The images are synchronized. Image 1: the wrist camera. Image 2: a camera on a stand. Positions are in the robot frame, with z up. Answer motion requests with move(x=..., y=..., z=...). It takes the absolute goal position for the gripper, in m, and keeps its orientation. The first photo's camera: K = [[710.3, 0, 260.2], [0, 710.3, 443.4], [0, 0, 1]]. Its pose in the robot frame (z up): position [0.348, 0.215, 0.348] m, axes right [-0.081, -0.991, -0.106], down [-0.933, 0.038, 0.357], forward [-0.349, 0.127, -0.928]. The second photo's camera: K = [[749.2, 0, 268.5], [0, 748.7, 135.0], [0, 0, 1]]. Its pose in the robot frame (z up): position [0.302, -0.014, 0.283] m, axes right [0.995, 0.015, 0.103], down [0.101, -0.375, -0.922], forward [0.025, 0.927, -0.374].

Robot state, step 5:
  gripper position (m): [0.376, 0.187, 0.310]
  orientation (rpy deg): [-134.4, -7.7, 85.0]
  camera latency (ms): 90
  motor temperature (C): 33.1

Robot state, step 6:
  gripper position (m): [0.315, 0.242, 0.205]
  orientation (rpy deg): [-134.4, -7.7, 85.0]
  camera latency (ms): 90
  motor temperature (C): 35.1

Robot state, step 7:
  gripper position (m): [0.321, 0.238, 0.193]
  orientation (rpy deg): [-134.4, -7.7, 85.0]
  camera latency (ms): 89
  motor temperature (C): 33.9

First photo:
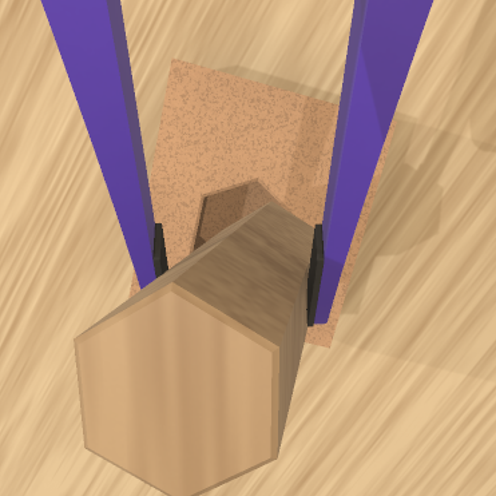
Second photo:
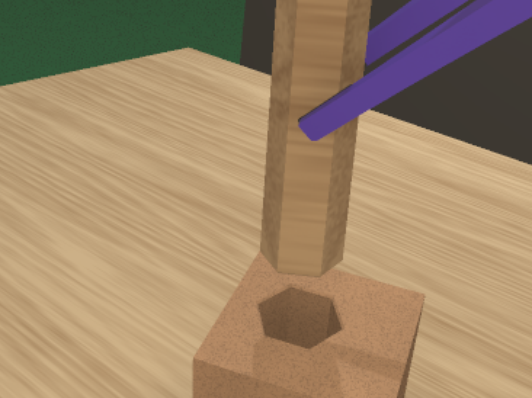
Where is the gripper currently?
[0.321, 0.238, 0.193]
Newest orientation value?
[-134.4, -7.7, 85.0]
